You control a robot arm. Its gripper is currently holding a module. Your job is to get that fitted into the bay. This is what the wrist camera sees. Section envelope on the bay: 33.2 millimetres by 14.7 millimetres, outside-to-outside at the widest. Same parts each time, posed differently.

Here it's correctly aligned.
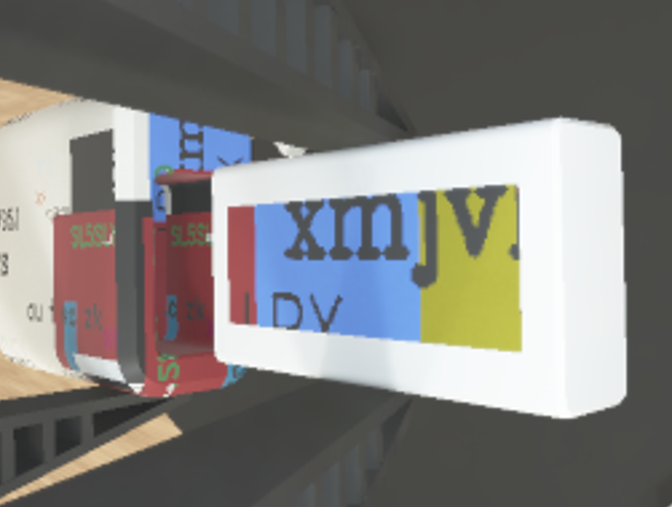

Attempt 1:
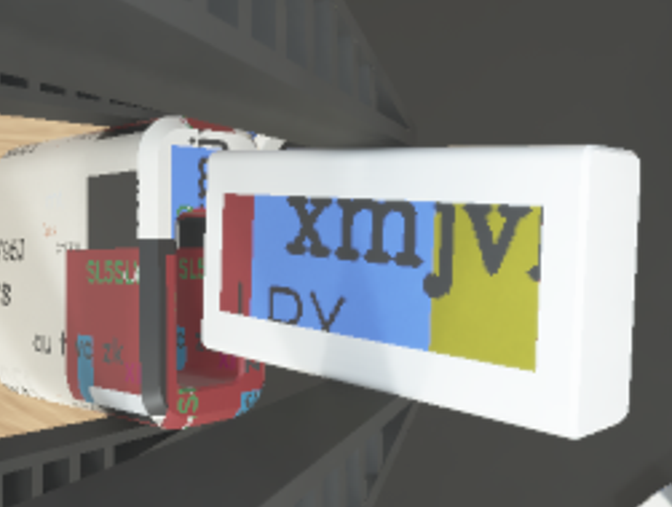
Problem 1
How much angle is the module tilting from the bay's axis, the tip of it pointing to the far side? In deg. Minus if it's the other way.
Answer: 0
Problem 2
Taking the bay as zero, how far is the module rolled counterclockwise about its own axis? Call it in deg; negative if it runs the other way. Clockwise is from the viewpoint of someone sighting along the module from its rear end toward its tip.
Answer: 0
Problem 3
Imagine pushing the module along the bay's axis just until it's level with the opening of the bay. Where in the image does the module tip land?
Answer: (168, 250)
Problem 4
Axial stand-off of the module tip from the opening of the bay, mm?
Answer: 19.8 mm

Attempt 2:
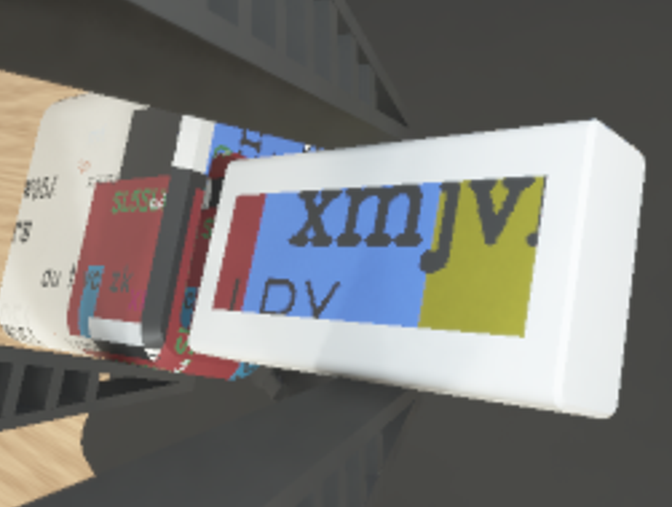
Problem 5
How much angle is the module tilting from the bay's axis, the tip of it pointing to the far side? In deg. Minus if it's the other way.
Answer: 0
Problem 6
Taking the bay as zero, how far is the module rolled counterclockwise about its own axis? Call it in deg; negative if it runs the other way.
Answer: -2
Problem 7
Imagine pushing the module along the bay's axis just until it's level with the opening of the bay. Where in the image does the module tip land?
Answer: (193, 260)
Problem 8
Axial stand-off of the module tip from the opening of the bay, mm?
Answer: 13.2 mm

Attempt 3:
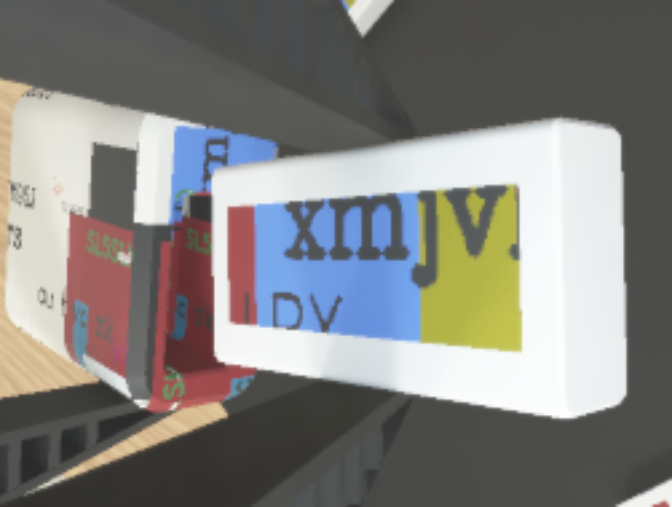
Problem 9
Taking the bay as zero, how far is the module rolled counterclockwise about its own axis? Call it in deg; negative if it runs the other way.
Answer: -1
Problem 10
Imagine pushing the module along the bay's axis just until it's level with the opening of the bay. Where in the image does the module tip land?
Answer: (200, 248)
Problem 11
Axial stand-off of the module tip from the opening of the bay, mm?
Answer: 14.8 mm
